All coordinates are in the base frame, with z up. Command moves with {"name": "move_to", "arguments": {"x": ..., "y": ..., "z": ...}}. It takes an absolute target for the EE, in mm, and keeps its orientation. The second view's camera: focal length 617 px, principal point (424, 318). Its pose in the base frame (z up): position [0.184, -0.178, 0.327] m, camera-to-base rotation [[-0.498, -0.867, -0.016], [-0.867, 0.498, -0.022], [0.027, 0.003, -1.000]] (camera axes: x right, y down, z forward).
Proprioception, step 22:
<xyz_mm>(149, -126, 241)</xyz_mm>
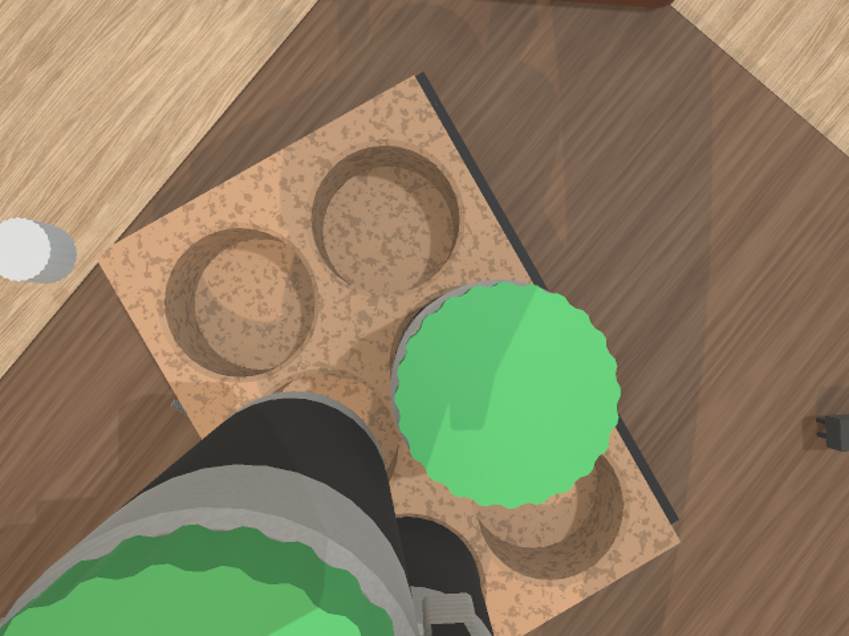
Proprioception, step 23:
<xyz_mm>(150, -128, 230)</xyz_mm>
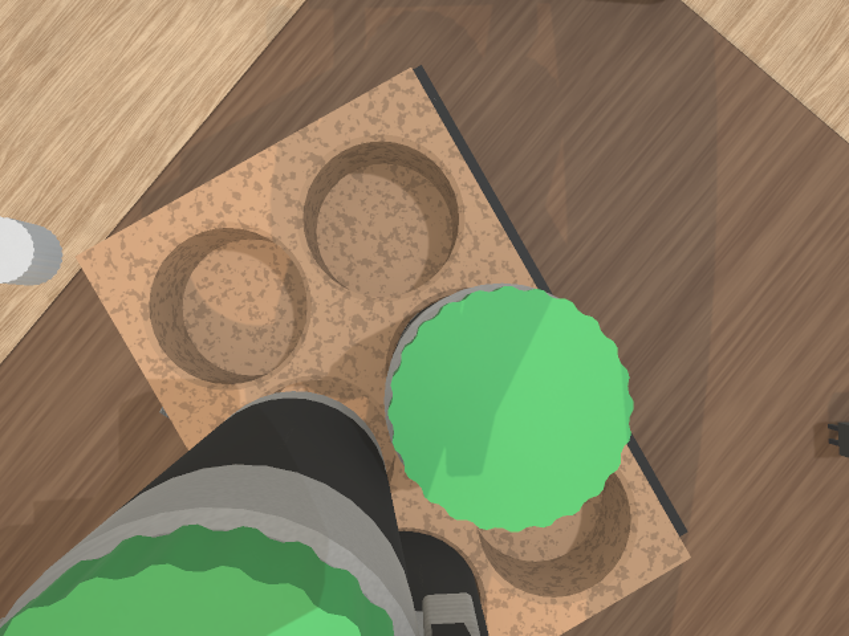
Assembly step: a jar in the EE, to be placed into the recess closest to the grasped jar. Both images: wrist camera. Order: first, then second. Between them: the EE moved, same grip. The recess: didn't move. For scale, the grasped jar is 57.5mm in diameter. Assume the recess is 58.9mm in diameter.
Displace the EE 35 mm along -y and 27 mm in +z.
{"name": "move_to", "arguments": {"x": 150, "y": -163, "z": 257}}
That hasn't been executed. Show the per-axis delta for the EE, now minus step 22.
(1, -2, -11)
